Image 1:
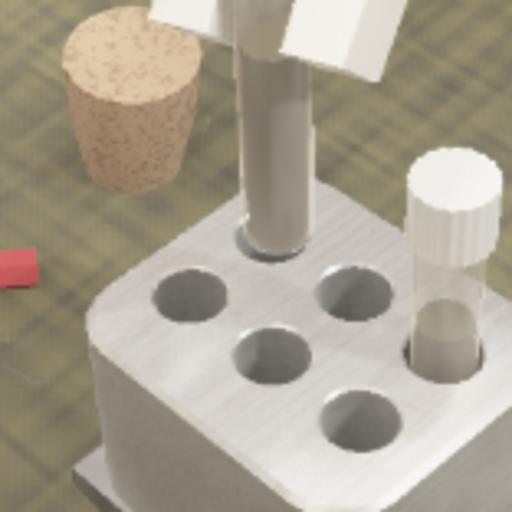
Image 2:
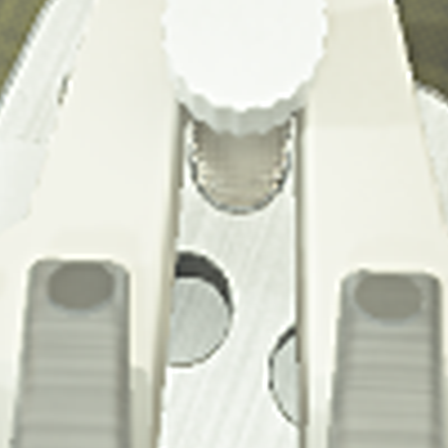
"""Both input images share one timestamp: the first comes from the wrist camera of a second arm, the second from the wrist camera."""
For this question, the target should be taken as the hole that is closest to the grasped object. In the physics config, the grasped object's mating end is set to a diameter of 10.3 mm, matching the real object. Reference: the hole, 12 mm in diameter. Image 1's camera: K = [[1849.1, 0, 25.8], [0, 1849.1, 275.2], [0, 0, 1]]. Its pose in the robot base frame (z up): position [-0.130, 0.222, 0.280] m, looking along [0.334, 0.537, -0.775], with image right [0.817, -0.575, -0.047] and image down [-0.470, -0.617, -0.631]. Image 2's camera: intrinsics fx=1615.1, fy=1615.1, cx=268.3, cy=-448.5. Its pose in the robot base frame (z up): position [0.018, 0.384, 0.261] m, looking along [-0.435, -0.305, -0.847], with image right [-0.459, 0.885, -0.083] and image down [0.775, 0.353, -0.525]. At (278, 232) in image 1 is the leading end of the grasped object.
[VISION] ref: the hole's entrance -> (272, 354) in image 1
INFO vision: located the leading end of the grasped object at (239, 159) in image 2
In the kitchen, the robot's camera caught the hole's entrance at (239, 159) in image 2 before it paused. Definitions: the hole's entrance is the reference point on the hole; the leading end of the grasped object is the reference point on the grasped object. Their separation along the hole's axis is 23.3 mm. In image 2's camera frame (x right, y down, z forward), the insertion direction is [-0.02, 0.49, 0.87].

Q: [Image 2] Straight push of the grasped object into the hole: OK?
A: Not yet. Move the grasped object 4 mm toward the top of the picture. Then push it straight in.
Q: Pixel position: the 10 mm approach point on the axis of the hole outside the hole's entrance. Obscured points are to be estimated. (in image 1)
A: (270, 310)
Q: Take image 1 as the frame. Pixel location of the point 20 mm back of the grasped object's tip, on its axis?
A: (275, 131)
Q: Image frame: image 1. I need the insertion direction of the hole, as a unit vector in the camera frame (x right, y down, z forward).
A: [0.12, 0.69, 0.71]
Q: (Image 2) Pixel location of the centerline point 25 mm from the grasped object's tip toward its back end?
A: (241, 119)
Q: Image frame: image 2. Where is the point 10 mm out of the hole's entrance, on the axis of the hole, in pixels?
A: (240, 146)
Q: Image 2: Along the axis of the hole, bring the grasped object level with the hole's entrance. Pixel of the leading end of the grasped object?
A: (238, 189)
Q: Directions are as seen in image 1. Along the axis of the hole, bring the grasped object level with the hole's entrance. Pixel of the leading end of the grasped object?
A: (281, 338)
